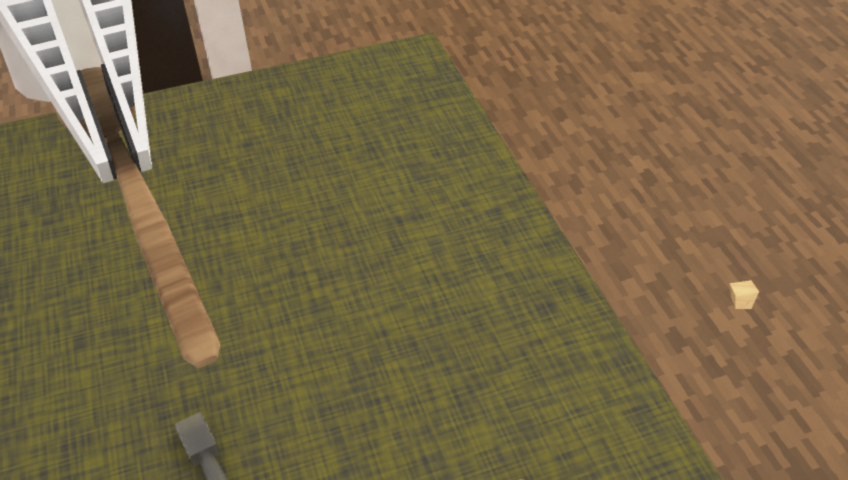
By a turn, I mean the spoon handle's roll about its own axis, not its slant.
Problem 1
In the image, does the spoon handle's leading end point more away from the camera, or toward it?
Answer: Toward

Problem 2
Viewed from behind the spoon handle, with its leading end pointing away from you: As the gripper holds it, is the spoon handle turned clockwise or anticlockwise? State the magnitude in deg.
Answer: Clockwise, 4.1°
